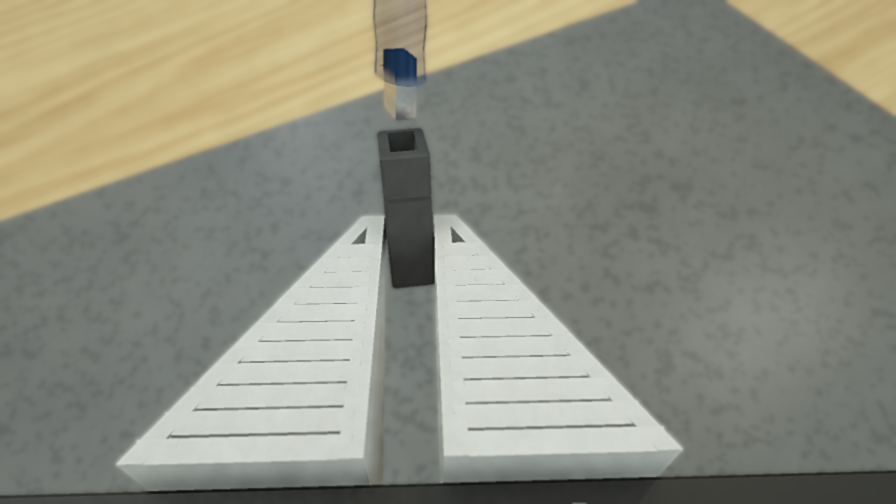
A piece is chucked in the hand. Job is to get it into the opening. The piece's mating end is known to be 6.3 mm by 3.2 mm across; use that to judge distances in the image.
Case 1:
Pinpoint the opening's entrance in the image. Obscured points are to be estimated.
(402, 141)
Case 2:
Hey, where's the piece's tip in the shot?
(399, 113)
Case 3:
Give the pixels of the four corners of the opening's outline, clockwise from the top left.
(387, 132), (413, 130), (418, 150), (390, 152)
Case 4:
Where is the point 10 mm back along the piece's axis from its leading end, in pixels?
(399, 44)
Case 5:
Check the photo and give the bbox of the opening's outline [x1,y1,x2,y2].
[387, 130, 418, 152]
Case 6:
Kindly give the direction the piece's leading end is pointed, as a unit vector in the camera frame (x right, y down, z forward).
[-0.04, 0.85, 0.53]
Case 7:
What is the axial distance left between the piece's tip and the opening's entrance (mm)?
3 mm
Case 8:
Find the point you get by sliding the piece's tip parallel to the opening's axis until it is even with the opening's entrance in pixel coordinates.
(401, 132)
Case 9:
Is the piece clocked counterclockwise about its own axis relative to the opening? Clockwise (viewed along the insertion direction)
yes
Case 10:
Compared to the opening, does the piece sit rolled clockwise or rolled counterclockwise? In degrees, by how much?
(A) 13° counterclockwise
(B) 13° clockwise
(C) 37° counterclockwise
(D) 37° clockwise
A
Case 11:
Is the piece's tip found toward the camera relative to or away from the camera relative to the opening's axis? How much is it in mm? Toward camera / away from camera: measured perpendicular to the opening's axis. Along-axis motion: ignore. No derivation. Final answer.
away, 3 mm
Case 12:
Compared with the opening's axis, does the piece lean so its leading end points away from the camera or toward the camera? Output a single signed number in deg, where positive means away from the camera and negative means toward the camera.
-2
